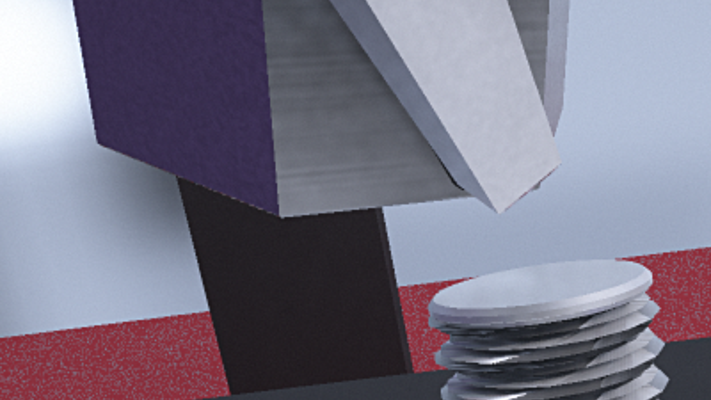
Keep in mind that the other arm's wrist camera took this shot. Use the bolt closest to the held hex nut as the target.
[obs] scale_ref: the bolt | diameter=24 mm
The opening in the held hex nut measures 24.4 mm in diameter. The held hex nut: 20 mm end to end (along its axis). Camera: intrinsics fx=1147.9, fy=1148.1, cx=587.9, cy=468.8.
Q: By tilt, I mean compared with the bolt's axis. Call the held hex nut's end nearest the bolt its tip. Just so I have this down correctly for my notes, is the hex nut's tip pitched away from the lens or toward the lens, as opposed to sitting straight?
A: Away

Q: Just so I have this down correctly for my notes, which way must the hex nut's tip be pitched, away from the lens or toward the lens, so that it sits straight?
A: Toward

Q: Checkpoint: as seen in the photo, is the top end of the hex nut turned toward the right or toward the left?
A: right

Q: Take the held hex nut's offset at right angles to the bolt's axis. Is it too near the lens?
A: Yes

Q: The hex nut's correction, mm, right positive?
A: 16 mm
